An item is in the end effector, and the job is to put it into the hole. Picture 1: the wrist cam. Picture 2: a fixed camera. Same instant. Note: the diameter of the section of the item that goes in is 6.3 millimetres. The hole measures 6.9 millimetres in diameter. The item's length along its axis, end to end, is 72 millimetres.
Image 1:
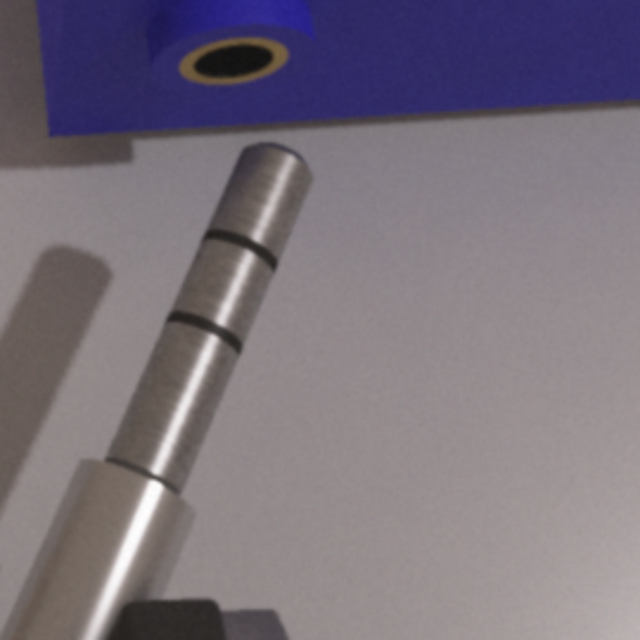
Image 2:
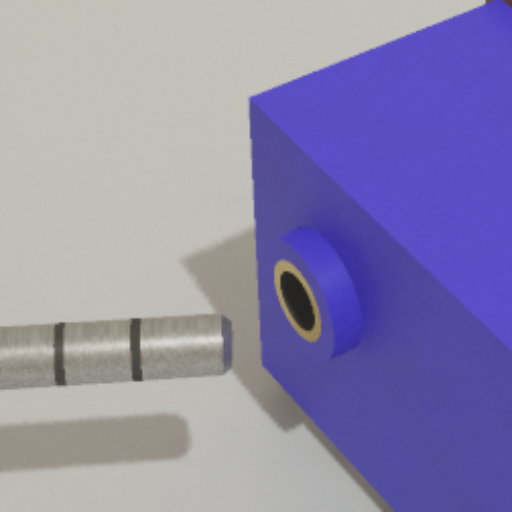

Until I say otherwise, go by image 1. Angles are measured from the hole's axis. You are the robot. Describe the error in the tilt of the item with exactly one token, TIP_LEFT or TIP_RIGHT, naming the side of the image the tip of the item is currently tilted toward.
TIP_RIGHT

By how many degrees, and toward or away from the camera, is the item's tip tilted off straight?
7.5 degrees, away from the camera.

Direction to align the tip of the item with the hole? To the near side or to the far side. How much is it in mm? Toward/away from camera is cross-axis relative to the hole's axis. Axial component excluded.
0 mm
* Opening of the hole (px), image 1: (233,61)
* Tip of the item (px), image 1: (281,156)
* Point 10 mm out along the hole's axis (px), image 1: (249,170)
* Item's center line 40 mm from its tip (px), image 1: (82,614)
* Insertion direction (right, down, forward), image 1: [-0.08, -0.91, 0.42]
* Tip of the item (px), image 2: (232,343)
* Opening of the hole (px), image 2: (297,301)
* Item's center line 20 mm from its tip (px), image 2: (31,356)
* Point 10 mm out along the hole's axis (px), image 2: (214,339)
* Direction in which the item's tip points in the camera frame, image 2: [0.98, -0.04, 0.18]
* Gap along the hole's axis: 9 mm
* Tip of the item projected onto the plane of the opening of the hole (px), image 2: (310,307)
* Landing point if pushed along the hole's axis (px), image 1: (264,54)

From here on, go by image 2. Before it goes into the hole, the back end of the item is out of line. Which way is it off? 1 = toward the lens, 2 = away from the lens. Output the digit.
2

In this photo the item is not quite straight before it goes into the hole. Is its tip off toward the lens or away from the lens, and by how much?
Toward the lens, 21.1°
